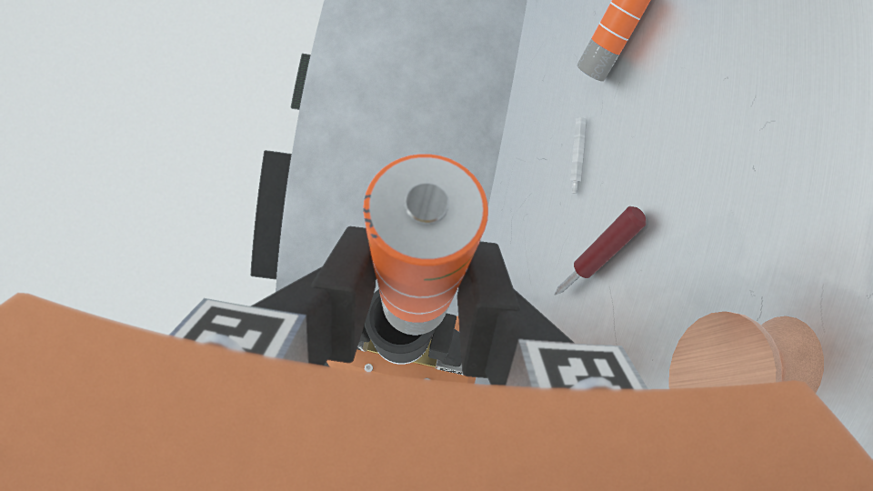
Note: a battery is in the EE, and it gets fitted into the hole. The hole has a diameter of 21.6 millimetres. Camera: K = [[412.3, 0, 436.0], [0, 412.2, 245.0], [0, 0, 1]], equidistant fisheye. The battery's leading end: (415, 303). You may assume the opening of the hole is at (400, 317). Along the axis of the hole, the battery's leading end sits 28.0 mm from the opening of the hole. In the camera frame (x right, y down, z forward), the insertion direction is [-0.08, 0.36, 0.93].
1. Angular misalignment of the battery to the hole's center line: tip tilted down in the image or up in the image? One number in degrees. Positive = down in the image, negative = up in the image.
0
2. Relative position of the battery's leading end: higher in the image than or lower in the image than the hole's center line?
lower
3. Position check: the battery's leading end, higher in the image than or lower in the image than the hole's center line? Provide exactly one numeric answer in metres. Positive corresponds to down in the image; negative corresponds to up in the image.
0.0009
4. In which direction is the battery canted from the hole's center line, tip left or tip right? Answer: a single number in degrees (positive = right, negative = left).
0
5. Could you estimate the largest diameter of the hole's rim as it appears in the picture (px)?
55 px
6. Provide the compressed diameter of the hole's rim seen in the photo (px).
53 px
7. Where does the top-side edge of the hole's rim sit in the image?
(401, 290)
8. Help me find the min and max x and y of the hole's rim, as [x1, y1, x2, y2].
[373, 290, 427, 344]
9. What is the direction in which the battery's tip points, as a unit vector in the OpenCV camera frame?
[-0.08, 0.36, 0.93]
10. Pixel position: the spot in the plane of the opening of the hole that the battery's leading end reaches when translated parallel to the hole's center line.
(413, 319)
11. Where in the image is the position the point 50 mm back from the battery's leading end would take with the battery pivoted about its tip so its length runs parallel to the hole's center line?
(421, 248)
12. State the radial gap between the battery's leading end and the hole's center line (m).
0.0051 m
